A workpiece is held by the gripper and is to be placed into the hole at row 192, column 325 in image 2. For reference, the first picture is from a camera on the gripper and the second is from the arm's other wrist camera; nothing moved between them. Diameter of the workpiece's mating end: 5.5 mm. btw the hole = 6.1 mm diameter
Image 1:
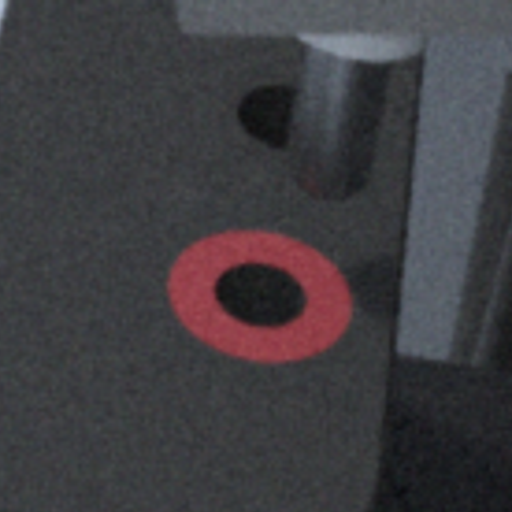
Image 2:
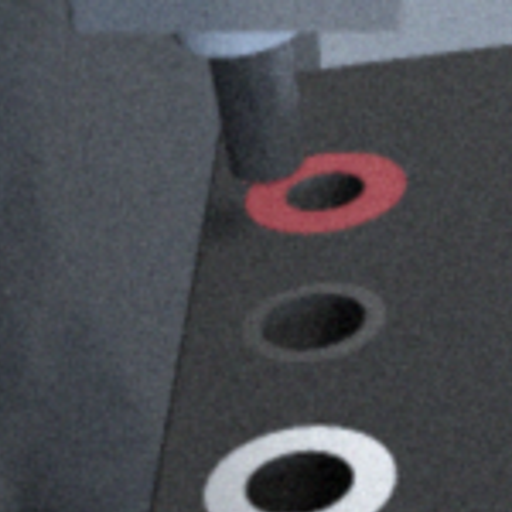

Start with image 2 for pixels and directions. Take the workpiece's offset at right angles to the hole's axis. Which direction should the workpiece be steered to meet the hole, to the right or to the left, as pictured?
It should be steered to the right.
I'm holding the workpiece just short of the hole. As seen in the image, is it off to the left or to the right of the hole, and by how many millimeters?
To the left, 3.7 mm
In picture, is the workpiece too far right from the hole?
No
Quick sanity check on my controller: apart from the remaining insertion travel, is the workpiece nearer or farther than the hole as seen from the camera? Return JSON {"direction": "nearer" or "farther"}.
{"direction": "nearer"}
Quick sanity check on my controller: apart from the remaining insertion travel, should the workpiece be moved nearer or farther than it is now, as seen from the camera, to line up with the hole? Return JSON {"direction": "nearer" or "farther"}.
{"direction": "farther"}
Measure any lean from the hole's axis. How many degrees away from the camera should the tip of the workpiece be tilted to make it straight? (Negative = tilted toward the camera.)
-6.1°
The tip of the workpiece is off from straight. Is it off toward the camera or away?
away
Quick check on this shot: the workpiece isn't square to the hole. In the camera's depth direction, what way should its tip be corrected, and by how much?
Toward the camera, 6.1°
